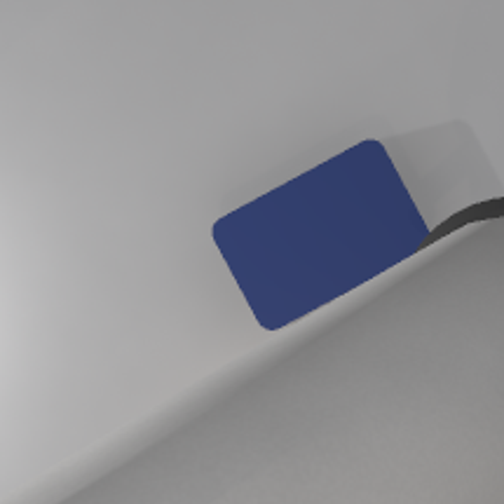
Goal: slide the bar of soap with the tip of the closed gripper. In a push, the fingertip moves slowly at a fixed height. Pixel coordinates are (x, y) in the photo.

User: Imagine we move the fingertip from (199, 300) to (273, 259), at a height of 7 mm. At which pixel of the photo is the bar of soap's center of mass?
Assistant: (323, 234)

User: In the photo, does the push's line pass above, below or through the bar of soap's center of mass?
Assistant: Through it

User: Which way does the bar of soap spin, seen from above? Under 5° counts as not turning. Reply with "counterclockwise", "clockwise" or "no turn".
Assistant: no turn
